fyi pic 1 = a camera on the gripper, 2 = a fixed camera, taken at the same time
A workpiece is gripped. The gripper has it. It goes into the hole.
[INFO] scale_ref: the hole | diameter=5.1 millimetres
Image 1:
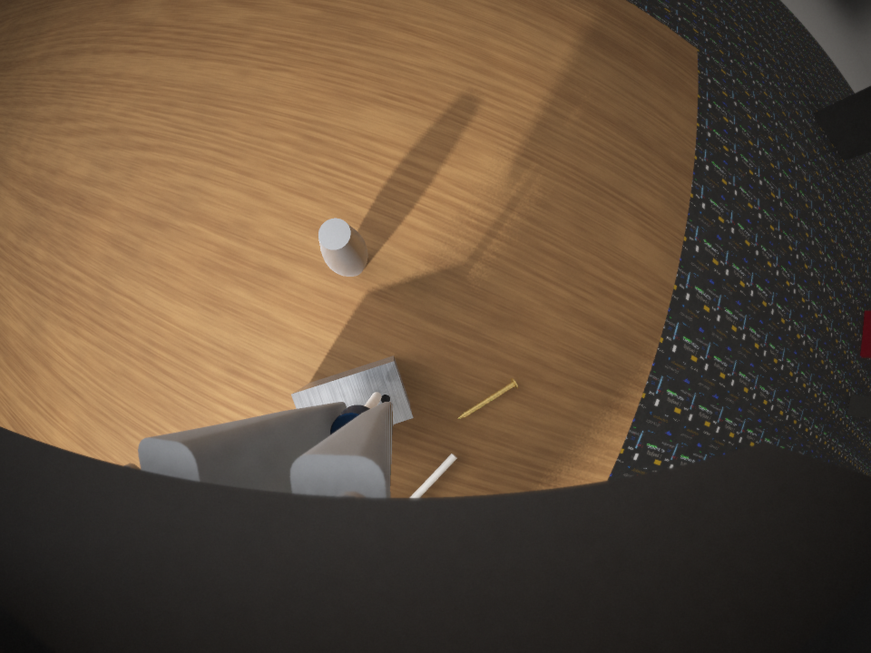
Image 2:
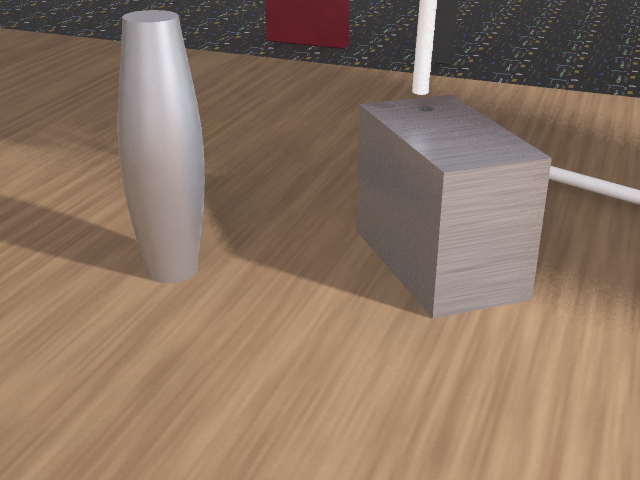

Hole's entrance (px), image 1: [385, 399]
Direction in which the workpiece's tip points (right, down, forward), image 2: [-0.02, 0.85, 0.52]
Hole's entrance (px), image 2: [425, 108]
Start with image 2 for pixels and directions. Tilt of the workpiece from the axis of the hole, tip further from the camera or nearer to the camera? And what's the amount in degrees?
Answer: 4° further
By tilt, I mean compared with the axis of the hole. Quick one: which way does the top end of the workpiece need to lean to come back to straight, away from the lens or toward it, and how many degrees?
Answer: Away from the lens, 4°
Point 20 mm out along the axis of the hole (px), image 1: [384, 406]
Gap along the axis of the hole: 6.9 mm
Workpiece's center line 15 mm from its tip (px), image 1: [372, 402]
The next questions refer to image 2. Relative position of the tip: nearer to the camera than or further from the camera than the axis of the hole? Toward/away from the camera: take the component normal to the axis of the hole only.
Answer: Nearer
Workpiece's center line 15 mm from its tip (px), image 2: [424, 43]
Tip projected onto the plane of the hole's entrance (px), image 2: [418, 113]
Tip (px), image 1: [376, 396]
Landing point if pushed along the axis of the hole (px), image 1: [377, 394]
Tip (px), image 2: [420, 91]
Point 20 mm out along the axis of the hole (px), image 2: [429, 45]
